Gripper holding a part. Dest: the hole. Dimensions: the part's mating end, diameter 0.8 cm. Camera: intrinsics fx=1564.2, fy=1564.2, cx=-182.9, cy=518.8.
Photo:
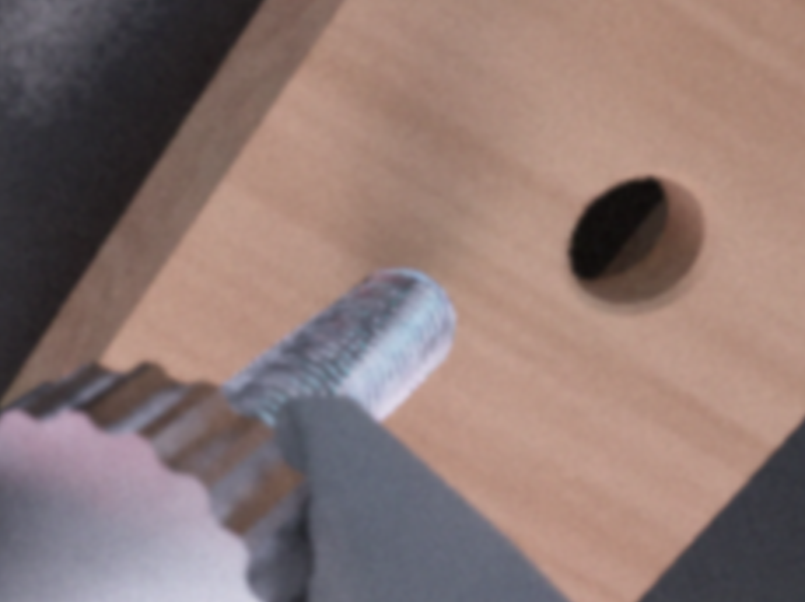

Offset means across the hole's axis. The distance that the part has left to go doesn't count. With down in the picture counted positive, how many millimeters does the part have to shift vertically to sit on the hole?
-4.7 mm
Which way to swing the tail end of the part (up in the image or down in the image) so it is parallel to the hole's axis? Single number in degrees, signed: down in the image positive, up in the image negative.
-2
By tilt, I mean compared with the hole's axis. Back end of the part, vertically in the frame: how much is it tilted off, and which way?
2°, down
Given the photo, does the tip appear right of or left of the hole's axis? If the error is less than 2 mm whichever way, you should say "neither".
Left
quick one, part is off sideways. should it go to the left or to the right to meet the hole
to the right
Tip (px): (399, 321)
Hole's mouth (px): (640, 243)
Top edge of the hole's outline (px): (655, 177)
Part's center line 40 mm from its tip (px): (146, 537)
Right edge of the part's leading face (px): (455, 332)
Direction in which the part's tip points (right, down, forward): [0.59, -0.37, 0.72]
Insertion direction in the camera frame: [0.06, -0.42, 0.91]
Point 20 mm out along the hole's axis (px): (780, 332)
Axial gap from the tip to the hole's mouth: 4.0 mm
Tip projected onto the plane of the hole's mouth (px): (384, 304)
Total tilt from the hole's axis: 33°
